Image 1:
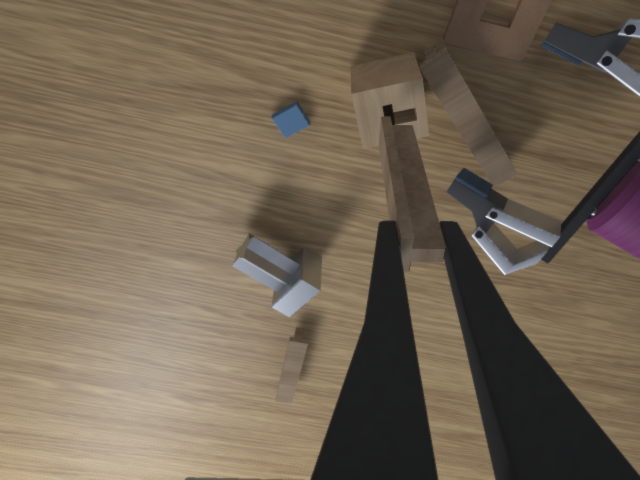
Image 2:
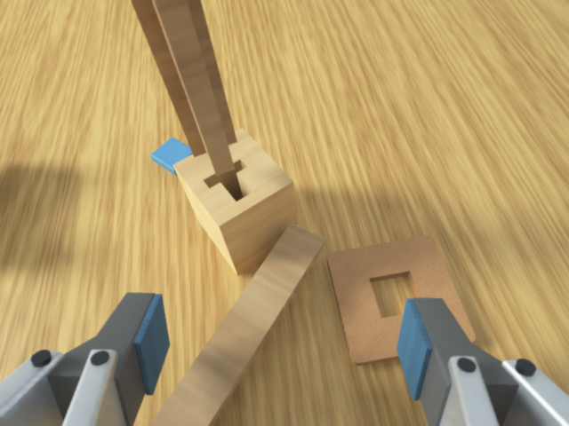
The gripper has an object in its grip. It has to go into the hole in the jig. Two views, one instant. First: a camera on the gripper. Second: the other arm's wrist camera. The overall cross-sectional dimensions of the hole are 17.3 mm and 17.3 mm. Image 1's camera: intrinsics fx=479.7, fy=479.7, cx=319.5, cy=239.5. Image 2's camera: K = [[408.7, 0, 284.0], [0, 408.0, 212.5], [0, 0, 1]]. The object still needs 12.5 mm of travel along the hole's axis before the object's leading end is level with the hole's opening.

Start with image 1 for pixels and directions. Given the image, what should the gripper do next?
Twist the object 13.1° counterclockwise, as seen from its rear end. Shift the object 4 mm right and 1 mm toward the camera. Then slide it straight in.
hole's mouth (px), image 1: x=400, y=117
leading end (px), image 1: x=395, y=131
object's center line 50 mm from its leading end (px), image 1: x=406, y=183
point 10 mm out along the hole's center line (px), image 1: x=402, y=125
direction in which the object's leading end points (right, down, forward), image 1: [0.02, -0.64, 0.77]
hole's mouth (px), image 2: x=232, y=182
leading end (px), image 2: x=218, y=156
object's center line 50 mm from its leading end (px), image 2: x=178, y=32
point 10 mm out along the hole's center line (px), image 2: x=228, y=166
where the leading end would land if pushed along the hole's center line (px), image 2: x=225, y=178
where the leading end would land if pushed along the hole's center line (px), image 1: x=393, y=120
